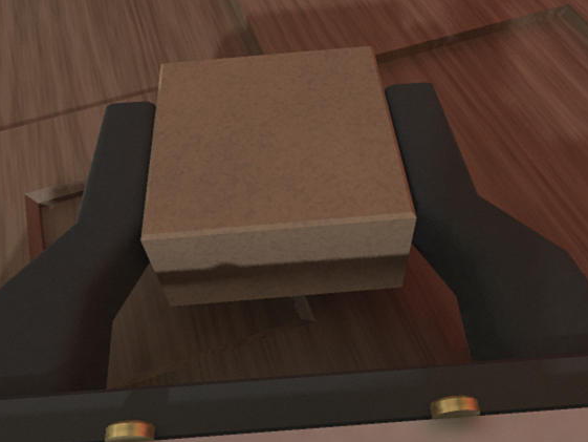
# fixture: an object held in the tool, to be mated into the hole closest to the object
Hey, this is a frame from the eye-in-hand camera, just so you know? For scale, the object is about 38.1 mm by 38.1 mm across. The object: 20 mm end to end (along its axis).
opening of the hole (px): (157, 252)
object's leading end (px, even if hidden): (279, 206)
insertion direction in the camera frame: [0.04, 0.59, 0.81]

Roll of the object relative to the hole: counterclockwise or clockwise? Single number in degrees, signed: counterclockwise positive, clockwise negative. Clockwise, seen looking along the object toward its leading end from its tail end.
-15

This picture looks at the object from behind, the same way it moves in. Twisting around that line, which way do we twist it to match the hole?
Counterclockwise.
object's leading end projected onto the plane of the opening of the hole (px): (281, 223)
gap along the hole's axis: 5.9 mm
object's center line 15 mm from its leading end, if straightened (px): (275, 154)

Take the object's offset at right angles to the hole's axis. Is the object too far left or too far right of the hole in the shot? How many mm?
Right, 24.1 mm

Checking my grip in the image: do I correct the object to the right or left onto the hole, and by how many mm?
Left, 24.1 mm

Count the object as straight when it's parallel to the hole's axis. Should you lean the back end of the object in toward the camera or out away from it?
toward

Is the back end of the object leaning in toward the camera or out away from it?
away
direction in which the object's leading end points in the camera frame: [0.06, 0.62, 0.78]
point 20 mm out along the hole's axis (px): (130, 189)
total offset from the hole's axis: 24.1 mm
